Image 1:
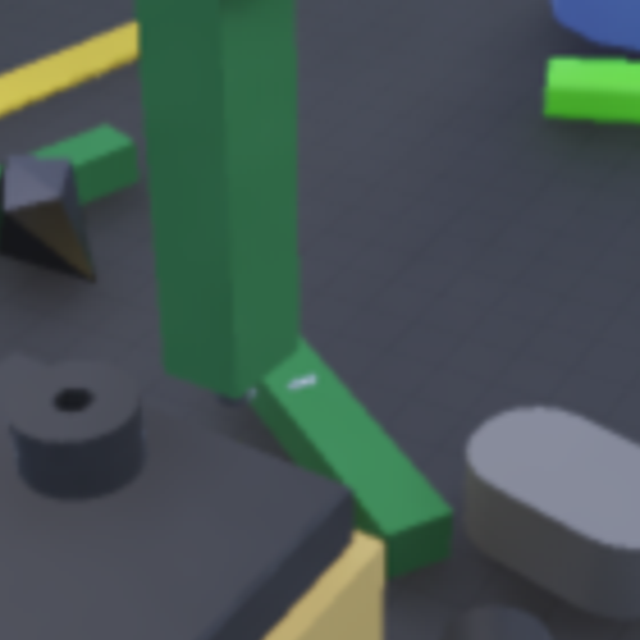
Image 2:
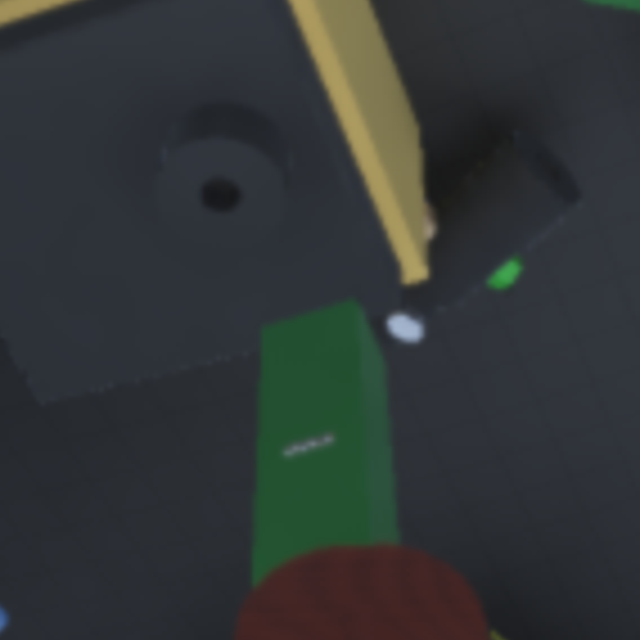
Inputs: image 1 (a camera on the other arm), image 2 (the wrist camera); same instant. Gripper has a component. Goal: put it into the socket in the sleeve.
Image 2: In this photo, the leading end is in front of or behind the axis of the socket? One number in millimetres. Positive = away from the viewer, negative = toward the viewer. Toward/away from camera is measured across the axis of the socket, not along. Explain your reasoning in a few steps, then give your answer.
Image 2: leading end at (323, 321), socket at (220, 195)
Image 1: leading end at (233, 396), socket at (73, 400)
Let g be the gap along the axis, d the offset away from image 2's camera, and s the offset to the right in image 2
s ≈ 13.7 mm
In image 2 it looks 13.0 mm out along the axis: 0.55 g + 0.84 d - 0.06 s = 13.0
In image 1 it looks -2.2 mm out along the axis: 0.81 g - 0.56 d + 0.18 s = -2.2
Solving: g = 3.9 mm, d = 13.9 mm
Answer: 13.9
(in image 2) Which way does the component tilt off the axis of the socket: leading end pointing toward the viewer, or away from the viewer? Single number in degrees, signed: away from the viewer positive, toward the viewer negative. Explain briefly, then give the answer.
If it were straight, the component would be seen about 38° from end-on
It's seen about 36° from end-on
Its tail end leans 38 - 36 = 2° toward the viewer, so its leading end points away from the viewer
Answer: 2
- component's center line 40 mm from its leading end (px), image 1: (217, 34)
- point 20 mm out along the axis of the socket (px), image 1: (48, 248)
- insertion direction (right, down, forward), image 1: [0.05, 0.75, 0.66]
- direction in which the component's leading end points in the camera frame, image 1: [0.04, 0.79, 0.62]
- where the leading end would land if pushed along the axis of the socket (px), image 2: (324, 302)
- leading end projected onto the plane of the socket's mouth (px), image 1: (235, 424)
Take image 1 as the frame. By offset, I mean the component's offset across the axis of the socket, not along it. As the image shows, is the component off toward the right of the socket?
Yes
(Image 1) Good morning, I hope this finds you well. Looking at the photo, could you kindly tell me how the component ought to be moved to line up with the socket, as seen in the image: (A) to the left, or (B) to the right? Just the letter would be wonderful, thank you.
A
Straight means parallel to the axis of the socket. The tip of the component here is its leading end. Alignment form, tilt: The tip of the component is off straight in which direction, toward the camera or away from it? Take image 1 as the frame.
The tip is off straight by 3° toward the camera.
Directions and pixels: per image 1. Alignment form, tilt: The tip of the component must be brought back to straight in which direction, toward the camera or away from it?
The tip must be brought back 3° away from the camera.
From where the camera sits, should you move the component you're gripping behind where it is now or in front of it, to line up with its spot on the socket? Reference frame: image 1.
Behind
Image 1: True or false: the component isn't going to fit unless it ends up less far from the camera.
False
